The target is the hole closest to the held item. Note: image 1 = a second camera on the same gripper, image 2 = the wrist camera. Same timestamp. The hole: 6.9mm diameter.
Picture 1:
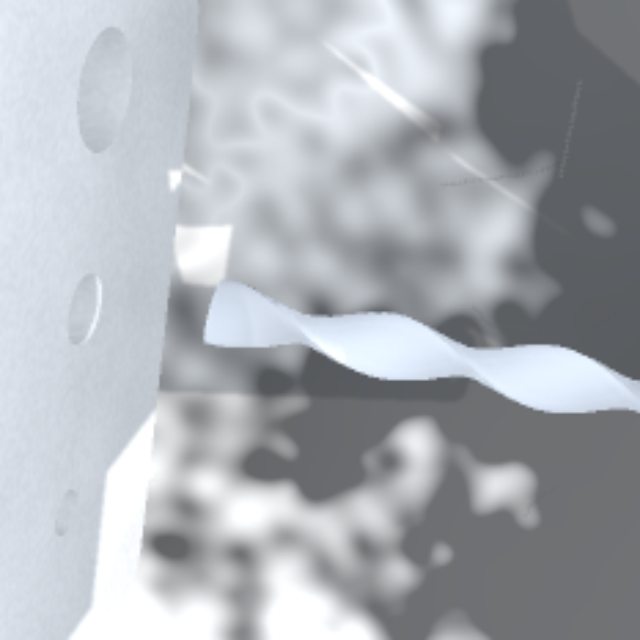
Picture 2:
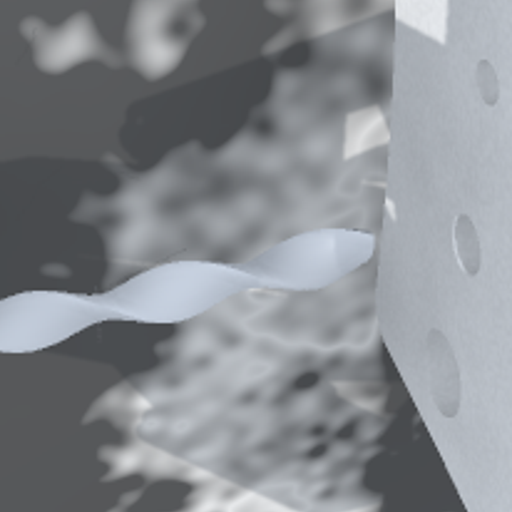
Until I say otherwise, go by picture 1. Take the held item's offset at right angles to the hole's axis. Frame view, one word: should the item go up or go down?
down

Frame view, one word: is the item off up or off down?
up

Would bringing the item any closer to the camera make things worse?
No

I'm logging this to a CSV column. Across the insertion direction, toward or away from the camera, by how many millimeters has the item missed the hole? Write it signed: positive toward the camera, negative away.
-4

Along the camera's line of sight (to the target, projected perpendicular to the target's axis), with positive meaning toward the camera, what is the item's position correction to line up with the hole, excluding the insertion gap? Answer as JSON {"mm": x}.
{"mm": 4}
